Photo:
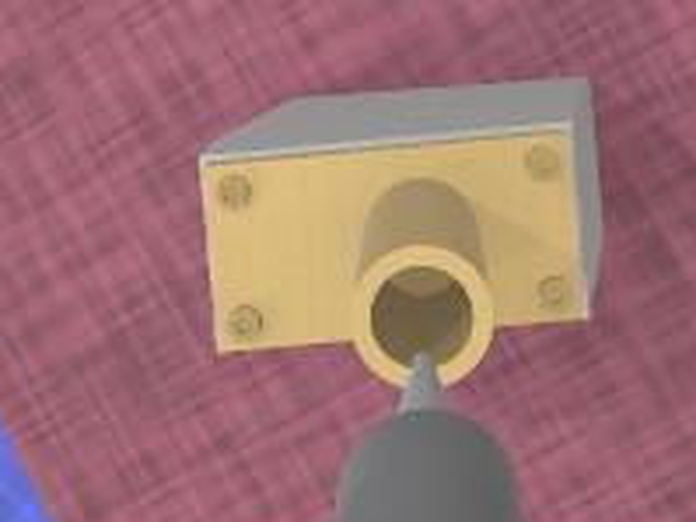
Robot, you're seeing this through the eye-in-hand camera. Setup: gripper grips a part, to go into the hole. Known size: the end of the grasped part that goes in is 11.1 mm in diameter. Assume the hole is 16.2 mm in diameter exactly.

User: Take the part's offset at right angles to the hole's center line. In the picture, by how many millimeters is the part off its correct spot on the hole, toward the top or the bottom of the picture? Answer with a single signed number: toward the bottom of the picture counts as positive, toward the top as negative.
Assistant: -4 mm
